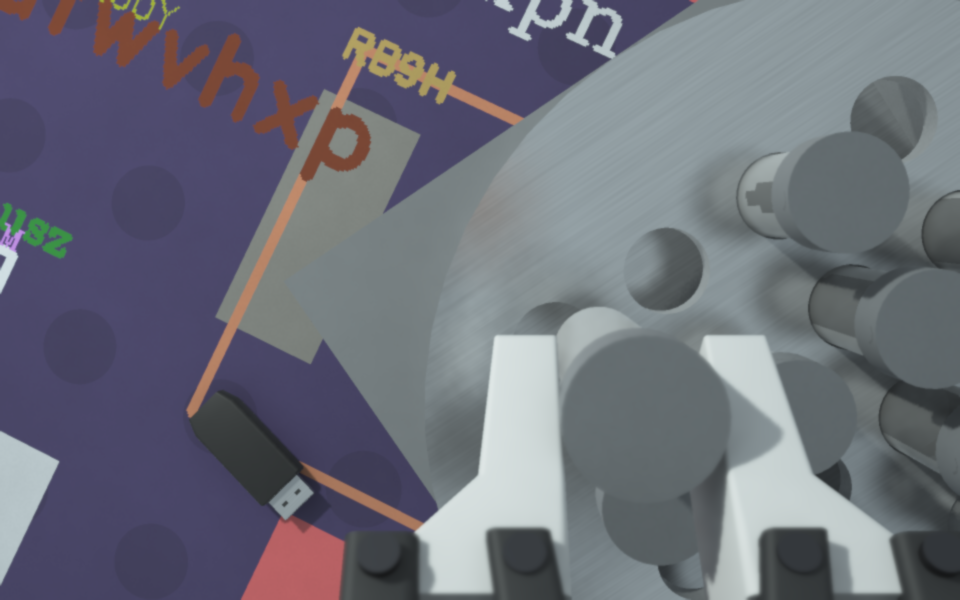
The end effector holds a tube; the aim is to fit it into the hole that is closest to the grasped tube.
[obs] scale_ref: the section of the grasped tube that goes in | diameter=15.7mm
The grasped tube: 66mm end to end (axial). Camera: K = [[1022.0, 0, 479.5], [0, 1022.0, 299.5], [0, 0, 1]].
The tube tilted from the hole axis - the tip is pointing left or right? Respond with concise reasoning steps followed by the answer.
Tip at (598, 351)
50 mm back along its center line: (630, 396)
If it were straight, that would be at (643, 405)
The difference has a component of 13.2 px left
At about 7.87 px/mm, that's 13.2 / 7.87 = 1.7 mm
Its back end leans asin(1.7 / 50) = 2° that way, so its tip points right
So: right

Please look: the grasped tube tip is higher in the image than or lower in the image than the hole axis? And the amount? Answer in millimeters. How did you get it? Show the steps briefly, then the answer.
Tip at (598, 351), hole at (555, 344)
Gap along the axis ≈ 17.6 mm
Pushed straight in, it lands at (587, 338)
Its miss has a component of 6.4 px up in the image
Scale that way ≈ 5.14 px/mm
Offset = 6.4 / 5.14 = 1.2 mm
So: higher, 1.2 mm

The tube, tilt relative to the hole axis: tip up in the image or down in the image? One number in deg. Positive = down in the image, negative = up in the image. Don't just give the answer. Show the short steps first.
Tip at (598, 351)
50 mm back along its center line: (630, 396)
If it were straight, that would be at (643, 405)
The difference has a component of 8.1 px up in the image
At about 7.77 px/mm, that's 8.1 / 7.77 = 1.0 mm
Its back end leans asin(1.0 / 50) = 1° that way, so its tip points down in the image
So: 1

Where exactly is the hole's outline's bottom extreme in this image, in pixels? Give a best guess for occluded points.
(555, 387)

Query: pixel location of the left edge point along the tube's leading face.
(557, 350)

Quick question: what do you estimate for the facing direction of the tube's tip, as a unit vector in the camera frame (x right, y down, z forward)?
[0.03, -0.07, 1.00]

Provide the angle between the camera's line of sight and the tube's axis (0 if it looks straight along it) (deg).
8 degrees

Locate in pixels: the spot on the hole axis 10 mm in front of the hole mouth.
(559, 352)
